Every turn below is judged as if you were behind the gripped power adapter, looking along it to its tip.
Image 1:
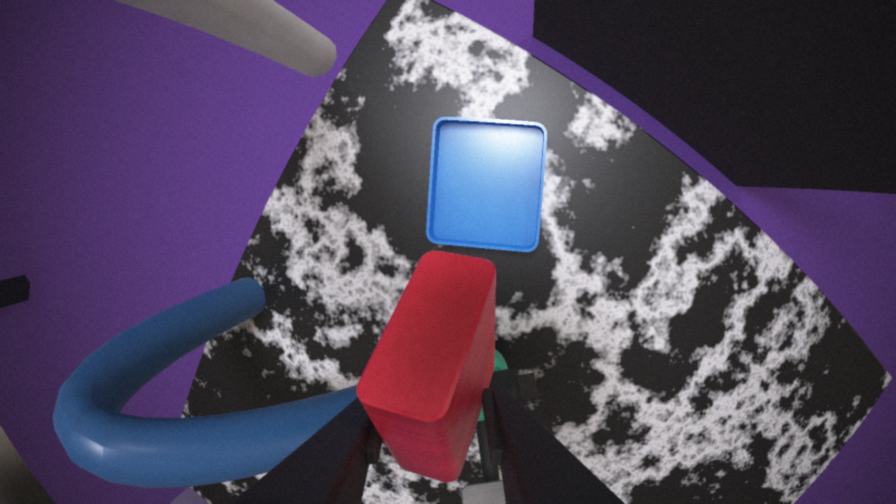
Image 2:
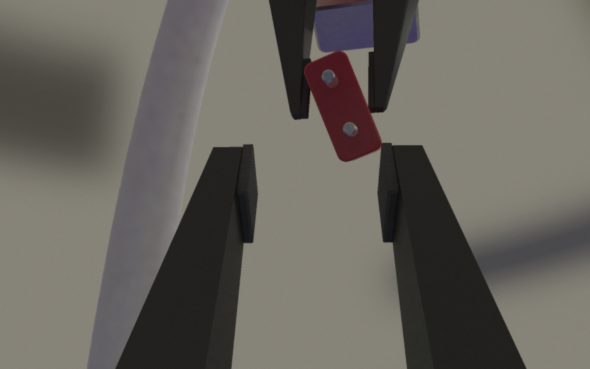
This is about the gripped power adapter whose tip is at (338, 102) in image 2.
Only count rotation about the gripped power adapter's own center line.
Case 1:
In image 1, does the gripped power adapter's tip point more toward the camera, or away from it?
away
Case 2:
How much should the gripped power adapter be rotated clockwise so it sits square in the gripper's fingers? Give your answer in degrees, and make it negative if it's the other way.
-18
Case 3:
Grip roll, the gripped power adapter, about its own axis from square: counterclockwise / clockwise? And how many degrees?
clockwise, 18 degrees
